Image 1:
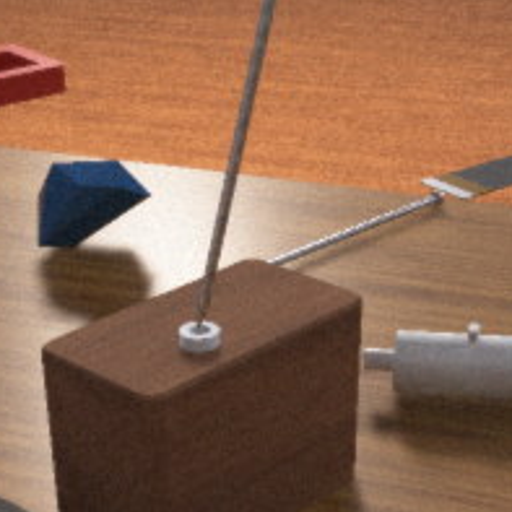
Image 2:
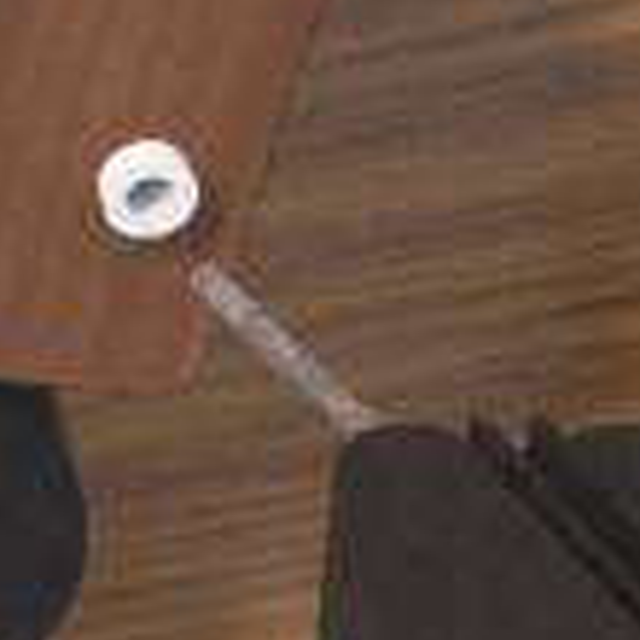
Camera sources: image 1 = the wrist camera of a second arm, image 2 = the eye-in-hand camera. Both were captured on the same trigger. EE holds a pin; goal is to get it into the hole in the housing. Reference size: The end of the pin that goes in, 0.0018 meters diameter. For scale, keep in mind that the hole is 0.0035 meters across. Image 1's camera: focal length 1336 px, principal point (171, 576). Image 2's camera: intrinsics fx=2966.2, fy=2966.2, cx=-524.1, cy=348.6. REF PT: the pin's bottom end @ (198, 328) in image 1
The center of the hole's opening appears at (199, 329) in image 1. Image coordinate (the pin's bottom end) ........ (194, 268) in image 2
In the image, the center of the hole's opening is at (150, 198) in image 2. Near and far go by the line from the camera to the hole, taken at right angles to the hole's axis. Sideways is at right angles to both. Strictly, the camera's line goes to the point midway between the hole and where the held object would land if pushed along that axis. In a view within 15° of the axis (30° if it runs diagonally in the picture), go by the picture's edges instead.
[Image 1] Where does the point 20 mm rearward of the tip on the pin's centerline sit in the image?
(228, 191)
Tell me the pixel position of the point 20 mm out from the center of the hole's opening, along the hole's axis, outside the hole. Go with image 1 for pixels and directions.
(195, 201)
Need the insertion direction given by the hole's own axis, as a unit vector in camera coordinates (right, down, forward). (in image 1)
[0.04, 0.81, 0.58]
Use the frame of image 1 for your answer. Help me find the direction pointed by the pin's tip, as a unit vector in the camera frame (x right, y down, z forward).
[-0.21, 0.92, 0.33]
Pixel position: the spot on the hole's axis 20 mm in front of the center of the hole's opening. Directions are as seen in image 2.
(210, 380)
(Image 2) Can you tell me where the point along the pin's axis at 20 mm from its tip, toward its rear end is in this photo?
(279, 348)
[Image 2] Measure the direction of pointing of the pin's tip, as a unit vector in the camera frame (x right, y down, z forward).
[-0.02, -0.27, 0.96]
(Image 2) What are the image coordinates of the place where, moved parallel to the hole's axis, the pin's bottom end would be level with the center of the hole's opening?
(187, 247)
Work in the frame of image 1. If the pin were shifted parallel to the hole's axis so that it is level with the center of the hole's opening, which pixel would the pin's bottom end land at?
(198, 344)
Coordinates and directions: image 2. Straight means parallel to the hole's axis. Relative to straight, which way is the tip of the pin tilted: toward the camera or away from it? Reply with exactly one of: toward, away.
away
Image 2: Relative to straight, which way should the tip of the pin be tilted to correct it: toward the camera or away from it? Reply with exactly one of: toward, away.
toward
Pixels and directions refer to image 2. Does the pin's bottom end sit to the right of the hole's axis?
Yes
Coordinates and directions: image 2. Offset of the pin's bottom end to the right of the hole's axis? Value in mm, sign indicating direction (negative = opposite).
+1
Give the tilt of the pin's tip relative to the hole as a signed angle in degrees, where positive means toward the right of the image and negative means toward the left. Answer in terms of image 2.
-9°
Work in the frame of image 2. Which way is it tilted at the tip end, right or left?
left
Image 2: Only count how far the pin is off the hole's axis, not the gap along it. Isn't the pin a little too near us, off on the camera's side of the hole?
No
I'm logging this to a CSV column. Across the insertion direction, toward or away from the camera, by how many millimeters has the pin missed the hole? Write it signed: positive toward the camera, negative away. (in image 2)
-5
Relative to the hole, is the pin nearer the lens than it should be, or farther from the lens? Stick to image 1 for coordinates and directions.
Nearer
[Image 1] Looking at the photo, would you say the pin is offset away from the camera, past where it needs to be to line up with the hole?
No
